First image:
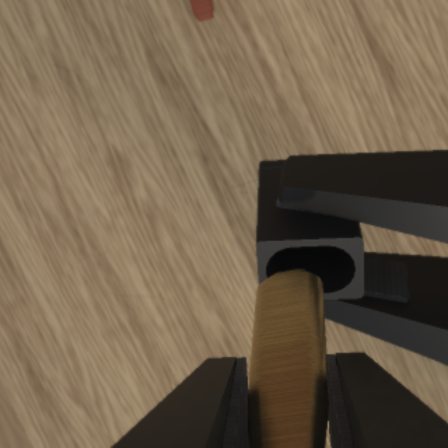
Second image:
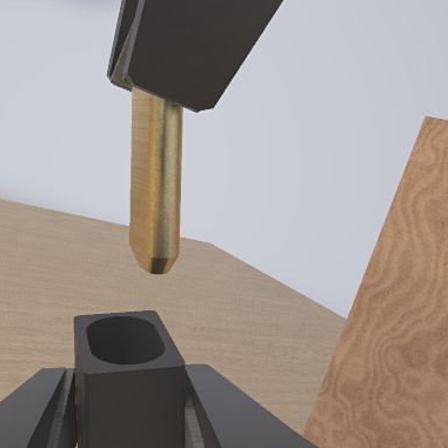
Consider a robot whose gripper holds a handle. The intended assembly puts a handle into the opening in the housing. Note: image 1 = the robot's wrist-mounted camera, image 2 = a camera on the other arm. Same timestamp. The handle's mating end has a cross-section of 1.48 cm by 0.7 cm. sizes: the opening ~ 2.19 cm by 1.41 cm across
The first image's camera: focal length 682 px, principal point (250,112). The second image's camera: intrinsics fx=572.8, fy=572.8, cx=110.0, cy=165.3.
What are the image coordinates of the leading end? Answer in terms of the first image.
(289,278)

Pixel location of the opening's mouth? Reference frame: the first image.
(310,270)

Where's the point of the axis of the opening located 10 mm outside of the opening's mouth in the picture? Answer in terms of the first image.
(312,297)

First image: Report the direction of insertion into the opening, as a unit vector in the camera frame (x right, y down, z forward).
[0.03, -0.40, 0.92]

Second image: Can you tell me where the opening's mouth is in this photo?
(124,338)

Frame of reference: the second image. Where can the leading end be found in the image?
(153,268)

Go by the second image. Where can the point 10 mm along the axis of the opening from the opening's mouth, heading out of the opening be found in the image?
(123,288)

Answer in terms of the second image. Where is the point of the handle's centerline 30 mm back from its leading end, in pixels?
(156,119)

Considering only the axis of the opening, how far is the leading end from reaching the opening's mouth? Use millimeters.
11.9 mm

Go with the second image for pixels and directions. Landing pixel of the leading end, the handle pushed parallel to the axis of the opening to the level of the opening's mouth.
(153,324)

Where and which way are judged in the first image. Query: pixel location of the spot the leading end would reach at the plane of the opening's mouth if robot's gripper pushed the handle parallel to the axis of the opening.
(288,247)

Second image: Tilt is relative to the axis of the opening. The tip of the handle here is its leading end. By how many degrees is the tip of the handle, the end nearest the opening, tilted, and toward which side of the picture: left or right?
2° to the left

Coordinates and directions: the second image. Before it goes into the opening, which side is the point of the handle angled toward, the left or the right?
It's angled toward the left.

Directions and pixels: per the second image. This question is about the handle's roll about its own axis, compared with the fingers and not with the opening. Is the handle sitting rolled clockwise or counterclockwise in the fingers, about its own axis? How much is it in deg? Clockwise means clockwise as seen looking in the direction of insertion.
Counterclockwise, 11°

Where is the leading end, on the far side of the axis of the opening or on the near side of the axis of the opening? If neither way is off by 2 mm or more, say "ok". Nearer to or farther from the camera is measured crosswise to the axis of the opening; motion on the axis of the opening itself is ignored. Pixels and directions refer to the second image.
Far side

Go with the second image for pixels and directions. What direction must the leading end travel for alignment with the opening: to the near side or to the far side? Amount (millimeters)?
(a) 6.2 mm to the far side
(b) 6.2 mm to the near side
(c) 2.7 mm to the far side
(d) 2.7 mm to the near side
b

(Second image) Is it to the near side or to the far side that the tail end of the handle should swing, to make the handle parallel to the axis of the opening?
Near side

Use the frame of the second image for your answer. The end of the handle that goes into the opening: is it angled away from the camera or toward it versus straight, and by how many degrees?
Toward the camera, 2°

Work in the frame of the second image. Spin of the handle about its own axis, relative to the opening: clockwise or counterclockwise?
Counterclockwise

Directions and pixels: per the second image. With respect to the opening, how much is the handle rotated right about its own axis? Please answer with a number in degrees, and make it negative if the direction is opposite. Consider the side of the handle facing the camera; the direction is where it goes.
11
